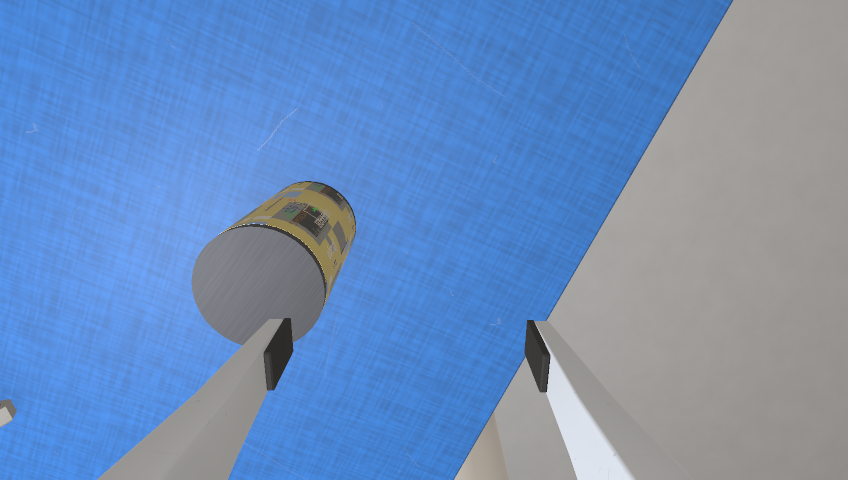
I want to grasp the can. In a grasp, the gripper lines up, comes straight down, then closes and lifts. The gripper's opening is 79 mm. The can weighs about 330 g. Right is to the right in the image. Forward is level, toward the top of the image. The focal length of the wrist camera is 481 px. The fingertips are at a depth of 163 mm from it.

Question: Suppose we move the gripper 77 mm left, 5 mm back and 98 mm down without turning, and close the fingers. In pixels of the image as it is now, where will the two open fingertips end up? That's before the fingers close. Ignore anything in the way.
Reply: (196, 254) and (344, 256)

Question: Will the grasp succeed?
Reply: Yes

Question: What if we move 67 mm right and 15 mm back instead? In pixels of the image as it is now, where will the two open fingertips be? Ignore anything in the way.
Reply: (487, 373) and (712, 374)

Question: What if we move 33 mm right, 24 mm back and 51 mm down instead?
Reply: (397, 326) and (571, 328)
